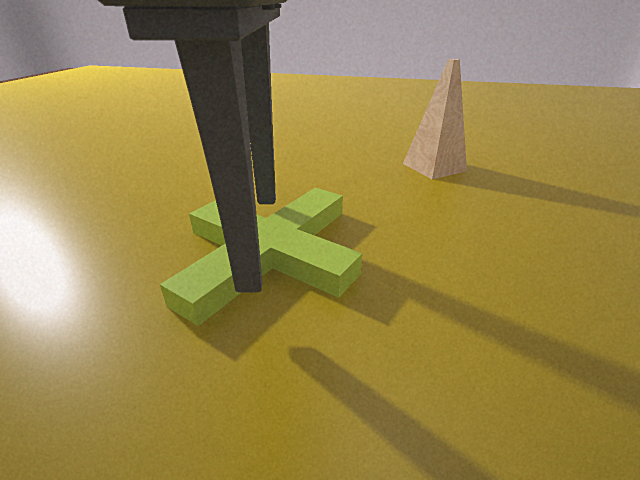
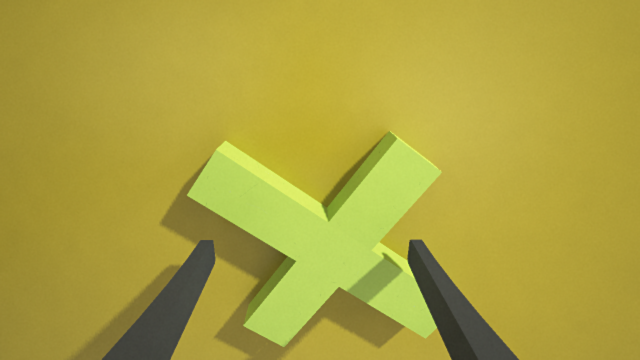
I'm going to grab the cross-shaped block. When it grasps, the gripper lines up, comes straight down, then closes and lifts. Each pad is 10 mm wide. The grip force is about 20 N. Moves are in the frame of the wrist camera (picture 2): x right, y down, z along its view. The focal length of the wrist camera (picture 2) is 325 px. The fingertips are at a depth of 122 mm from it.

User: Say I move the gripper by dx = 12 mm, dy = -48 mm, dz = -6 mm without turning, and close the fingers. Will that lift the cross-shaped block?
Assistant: No

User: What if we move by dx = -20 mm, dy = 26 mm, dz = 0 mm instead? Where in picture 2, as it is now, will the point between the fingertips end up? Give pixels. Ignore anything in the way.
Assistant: (260, 319)

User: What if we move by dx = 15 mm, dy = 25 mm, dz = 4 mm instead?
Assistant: (351, 312)
